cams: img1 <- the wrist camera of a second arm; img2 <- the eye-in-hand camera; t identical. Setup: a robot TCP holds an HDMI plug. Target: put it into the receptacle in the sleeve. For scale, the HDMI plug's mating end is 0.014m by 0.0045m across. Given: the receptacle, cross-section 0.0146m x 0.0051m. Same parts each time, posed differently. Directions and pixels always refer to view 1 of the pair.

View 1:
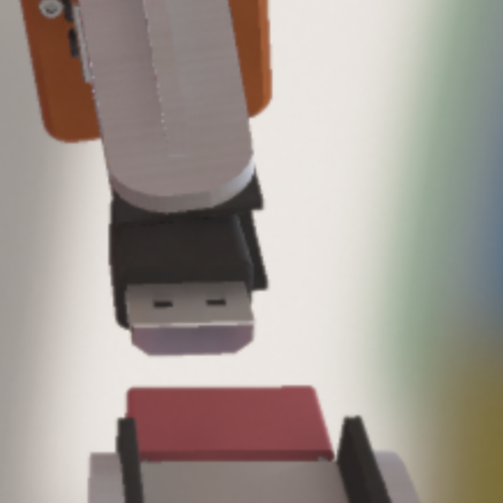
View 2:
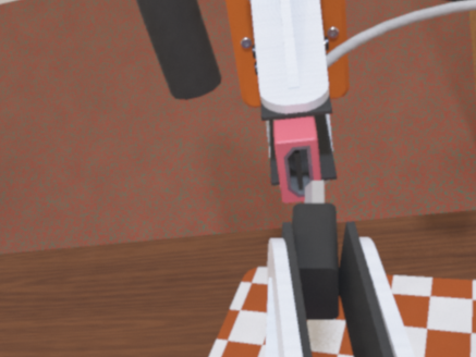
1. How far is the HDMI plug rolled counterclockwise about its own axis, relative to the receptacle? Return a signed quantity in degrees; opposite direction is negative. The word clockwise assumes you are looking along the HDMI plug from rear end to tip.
-1.7
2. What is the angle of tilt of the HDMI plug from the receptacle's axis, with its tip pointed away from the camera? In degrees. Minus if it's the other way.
-4.3
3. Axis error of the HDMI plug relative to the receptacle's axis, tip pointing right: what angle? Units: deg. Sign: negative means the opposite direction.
+0.9
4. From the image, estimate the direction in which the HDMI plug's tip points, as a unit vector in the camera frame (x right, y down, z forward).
[0.02, 0.50, -0.86]

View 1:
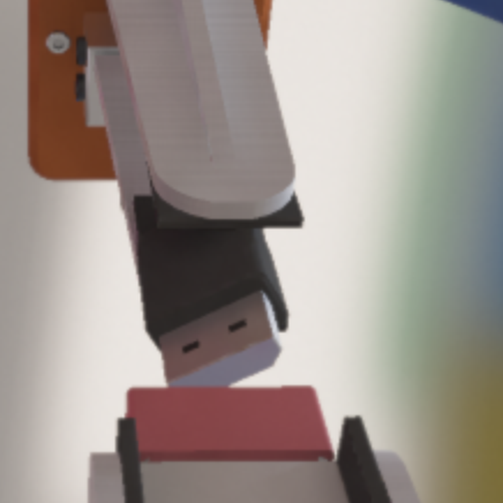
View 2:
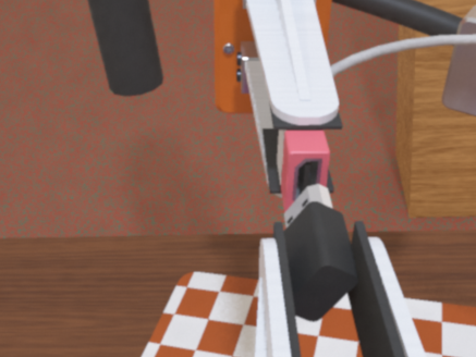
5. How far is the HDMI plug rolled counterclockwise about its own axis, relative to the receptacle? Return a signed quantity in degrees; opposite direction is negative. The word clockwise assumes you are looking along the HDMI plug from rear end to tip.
-31.1
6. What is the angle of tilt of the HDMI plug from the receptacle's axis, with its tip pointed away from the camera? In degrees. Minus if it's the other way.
0.0
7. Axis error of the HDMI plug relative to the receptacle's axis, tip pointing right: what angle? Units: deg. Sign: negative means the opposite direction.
0.0
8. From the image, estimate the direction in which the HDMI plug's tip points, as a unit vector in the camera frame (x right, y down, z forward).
[0.02, 0.57, -0.82]

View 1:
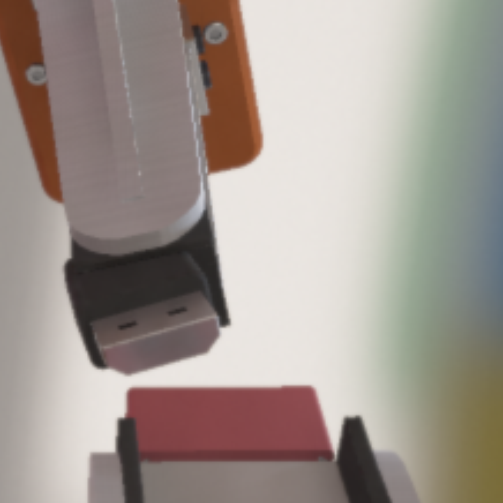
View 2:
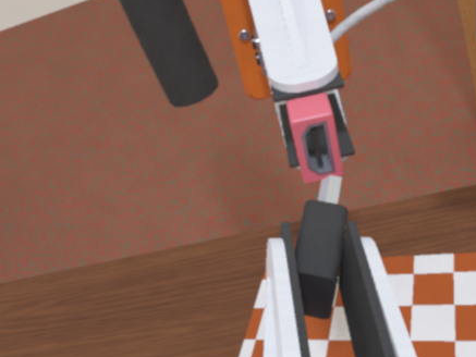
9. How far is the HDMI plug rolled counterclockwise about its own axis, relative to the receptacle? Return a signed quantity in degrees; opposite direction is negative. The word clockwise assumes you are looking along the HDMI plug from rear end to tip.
-13.8
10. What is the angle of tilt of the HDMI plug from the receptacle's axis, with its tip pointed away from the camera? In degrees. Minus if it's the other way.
-16.6
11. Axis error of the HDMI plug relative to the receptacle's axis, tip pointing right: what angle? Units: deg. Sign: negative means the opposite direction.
+8.8
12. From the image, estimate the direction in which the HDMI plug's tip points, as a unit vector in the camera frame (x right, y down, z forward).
[0.12, 0.28, -0.95]

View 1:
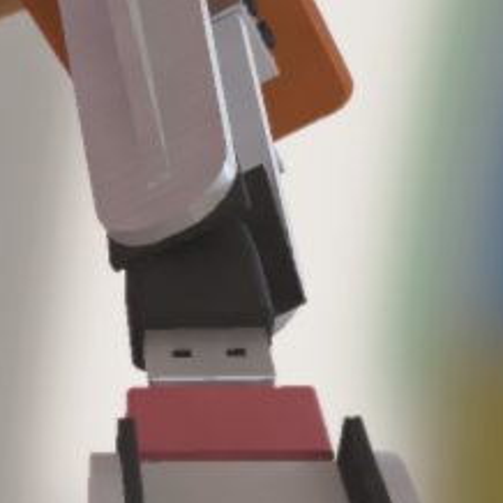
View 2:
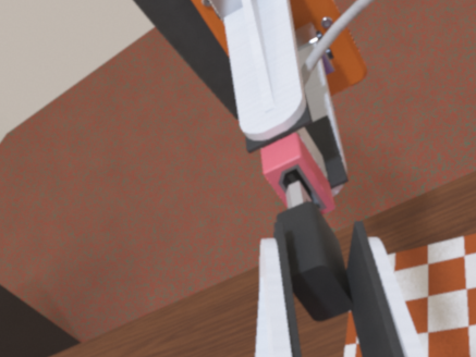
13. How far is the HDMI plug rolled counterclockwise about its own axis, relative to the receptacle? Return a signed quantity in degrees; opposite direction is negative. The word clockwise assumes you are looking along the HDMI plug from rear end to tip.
-1.1
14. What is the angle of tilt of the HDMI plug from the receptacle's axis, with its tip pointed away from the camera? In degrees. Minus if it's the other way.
0.0
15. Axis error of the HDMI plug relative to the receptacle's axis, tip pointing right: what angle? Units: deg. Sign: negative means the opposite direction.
0.0
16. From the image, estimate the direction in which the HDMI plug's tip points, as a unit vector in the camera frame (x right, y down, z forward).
[0.02, 0.57, -0.82]

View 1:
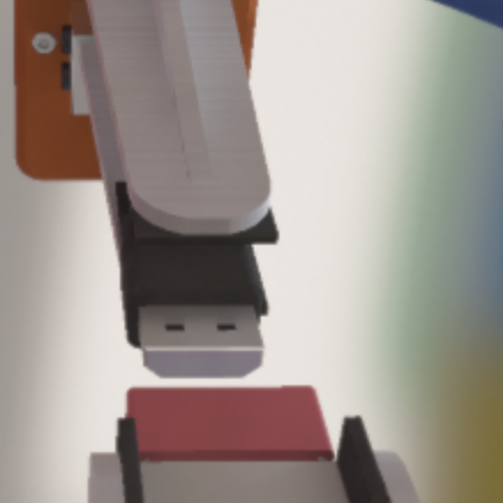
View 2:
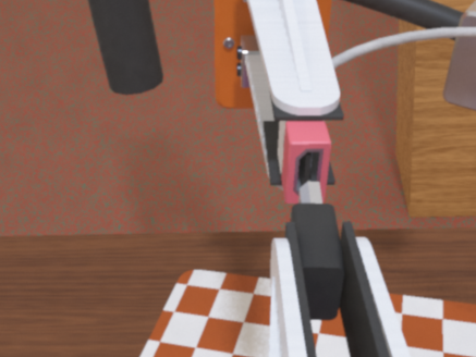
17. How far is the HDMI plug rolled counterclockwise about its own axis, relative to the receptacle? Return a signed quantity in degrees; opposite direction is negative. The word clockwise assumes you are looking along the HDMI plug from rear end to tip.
0.0
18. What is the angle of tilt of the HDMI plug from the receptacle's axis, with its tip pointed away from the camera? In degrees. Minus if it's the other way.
-3.0
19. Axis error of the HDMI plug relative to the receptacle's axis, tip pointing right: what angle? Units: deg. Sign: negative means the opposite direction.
+0.7
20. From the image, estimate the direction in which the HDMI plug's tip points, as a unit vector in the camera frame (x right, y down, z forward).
[0.02, 0.52, -0.85]

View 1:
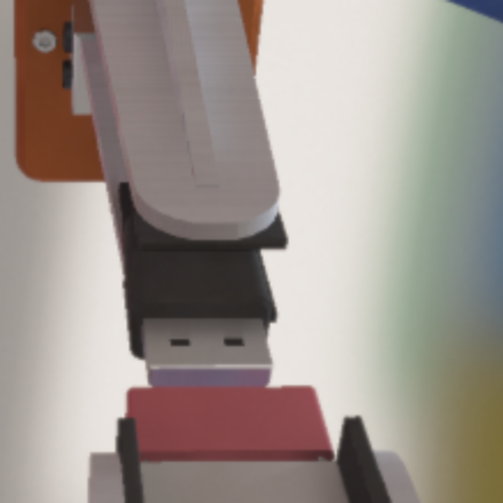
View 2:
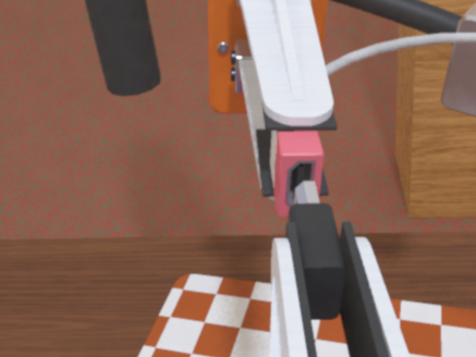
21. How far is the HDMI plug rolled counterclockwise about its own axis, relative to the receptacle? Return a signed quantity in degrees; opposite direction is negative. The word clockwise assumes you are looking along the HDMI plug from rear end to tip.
0.0
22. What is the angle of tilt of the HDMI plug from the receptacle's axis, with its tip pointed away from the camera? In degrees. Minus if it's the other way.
0.0
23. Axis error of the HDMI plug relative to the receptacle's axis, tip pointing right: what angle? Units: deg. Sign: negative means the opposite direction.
0.0
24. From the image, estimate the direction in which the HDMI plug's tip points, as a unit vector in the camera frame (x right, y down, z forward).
[0.02, 0.57, -0.82]
